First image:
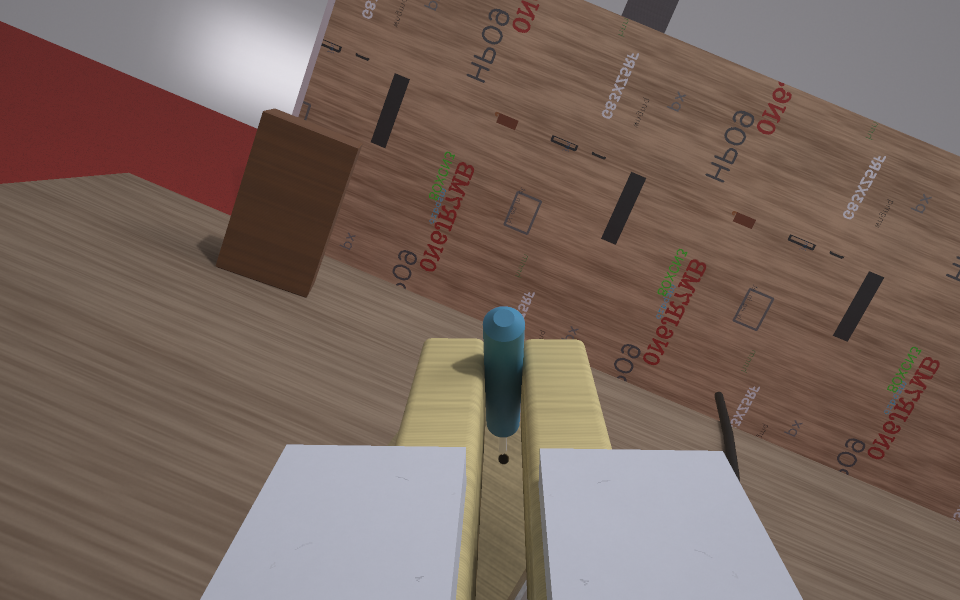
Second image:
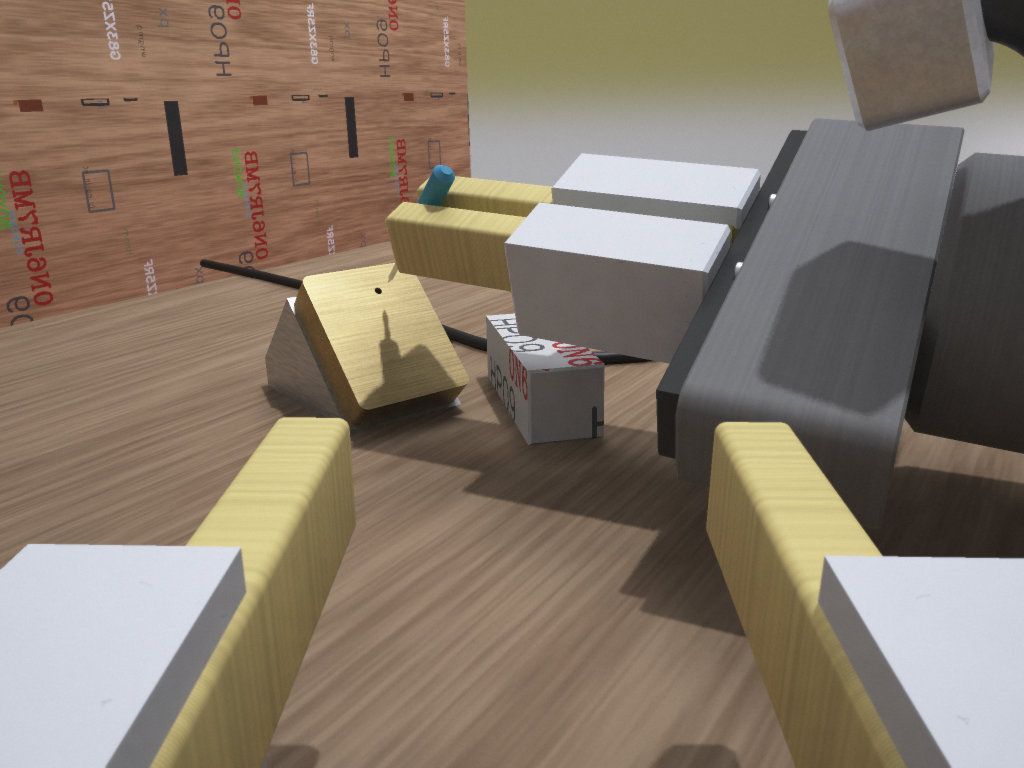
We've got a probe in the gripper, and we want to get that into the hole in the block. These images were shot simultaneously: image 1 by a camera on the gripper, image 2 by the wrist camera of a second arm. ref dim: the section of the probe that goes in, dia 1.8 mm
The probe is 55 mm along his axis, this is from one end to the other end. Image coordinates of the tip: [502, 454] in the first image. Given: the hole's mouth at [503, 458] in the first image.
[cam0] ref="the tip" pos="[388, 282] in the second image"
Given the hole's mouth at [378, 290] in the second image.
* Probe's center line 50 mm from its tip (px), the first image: [503, 334]
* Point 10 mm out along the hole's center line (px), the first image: [503, 441]
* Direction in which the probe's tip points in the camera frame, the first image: [0.02, 0.57, 0.82]
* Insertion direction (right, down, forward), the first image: [0.02, 0.57, 0.82]
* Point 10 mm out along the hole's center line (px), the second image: [387, 273]
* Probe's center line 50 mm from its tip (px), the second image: [440, 181]
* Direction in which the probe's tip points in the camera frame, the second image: [-0.41, 0.51, 0.76]
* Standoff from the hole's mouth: 7.0 mm
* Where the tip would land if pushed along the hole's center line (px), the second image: [382, 294]
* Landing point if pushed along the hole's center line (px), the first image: [502, 466]
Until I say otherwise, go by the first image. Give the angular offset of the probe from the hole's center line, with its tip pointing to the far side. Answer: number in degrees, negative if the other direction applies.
0
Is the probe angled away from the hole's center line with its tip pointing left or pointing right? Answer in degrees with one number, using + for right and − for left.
0
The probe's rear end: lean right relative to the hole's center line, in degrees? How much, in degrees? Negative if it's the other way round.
0
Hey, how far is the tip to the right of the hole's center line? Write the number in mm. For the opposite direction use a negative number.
-0.2
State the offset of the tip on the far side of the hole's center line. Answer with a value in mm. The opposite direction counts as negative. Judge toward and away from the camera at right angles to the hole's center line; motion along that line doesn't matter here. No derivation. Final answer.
-1.8
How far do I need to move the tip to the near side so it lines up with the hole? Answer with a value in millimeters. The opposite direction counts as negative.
-1.8
